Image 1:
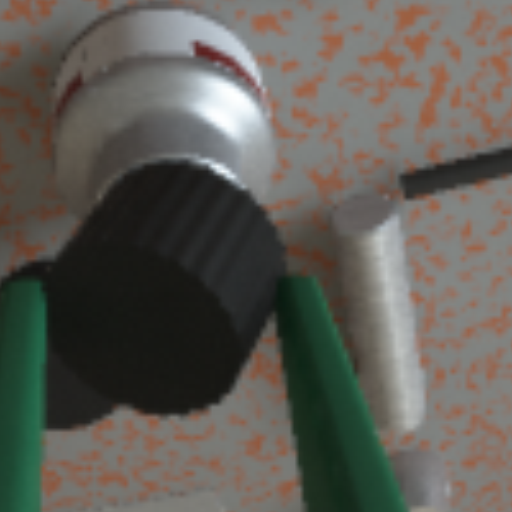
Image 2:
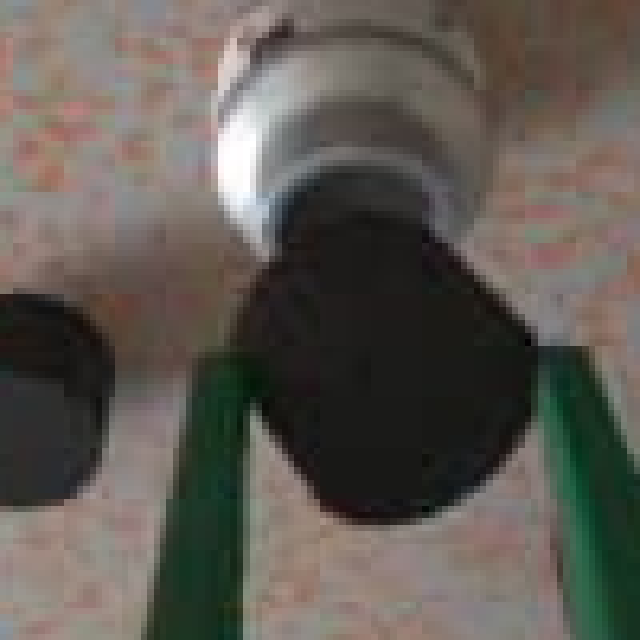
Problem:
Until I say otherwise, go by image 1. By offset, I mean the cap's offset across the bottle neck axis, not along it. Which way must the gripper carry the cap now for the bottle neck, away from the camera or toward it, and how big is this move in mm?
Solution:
Away from the camera, 3.8 mm.
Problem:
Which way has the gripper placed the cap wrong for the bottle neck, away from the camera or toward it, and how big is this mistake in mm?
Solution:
Toward the camera, 3.8 mm.
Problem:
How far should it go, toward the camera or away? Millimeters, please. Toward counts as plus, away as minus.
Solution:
-3.8 mm
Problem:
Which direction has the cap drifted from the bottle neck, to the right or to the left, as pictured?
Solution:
It has drifted to the right.
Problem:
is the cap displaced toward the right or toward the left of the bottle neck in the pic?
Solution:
toward the right
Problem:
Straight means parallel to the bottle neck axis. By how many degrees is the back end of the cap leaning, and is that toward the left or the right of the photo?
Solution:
25°, toward the left.
